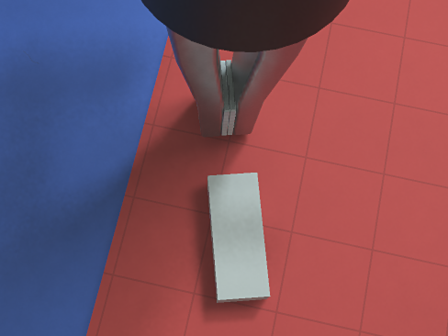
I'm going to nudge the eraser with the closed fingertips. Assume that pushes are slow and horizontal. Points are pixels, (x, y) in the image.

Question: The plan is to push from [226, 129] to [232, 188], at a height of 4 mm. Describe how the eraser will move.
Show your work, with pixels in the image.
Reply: In the image, it goes mostly down.
The center of mass is at [237, 237].
The push's line passes through the center of mass.
Pushing down, through the center of mass, slides it with almost no turn.
Answer: It slides along with almost no turn.
